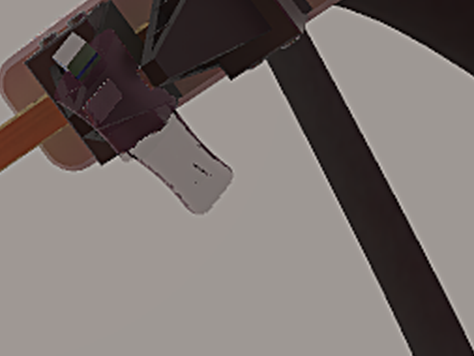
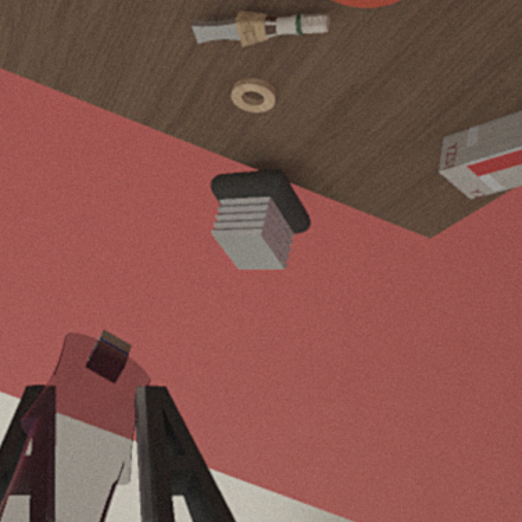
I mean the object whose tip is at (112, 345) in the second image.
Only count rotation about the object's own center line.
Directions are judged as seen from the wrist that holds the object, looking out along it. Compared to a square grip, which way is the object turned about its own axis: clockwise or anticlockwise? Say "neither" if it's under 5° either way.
clockwise
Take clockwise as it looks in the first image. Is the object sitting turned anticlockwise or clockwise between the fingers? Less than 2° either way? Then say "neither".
anticlockwise
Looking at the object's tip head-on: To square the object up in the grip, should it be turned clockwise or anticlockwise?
clockwise
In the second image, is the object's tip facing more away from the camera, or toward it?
away
